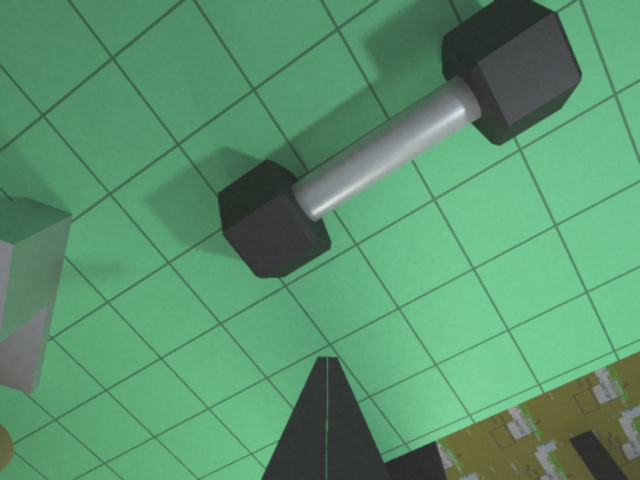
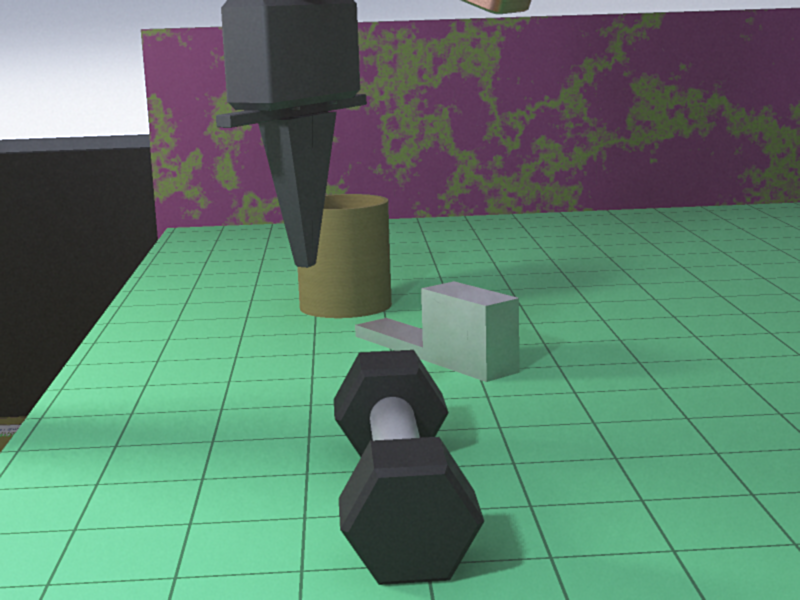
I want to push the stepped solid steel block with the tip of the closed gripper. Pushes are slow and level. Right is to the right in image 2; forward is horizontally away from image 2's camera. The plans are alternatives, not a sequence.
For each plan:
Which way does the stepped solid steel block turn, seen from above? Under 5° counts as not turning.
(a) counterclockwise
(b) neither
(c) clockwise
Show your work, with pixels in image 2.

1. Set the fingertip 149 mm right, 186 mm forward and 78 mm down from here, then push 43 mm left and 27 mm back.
Center of mass: (457, 331)
Path: (544, 310) to (486, 322)
Looking along the push, its line passes 24 mm left of the center of mass.
Pushing on the left turns it clockwise.
Answer: c

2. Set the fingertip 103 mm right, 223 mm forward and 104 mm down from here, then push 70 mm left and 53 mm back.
Center of mass: (457, 331)
Path: (475, 333) to (380, 357)
Looking along the push, its line passes 28 mm right of the center of mass.
Pushing on the right turns it counterclockwise.
Answer: a
